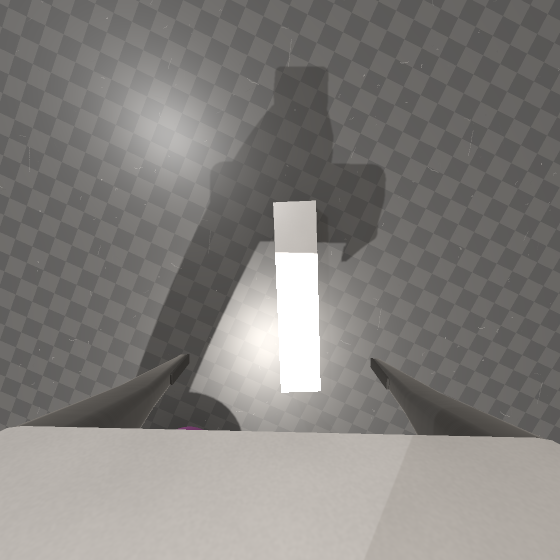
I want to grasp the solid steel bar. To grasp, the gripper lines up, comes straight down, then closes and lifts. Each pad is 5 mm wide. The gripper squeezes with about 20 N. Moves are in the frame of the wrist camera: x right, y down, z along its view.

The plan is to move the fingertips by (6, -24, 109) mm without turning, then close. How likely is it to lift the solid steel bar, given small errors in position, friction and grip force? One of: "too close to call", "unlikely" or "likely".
likely
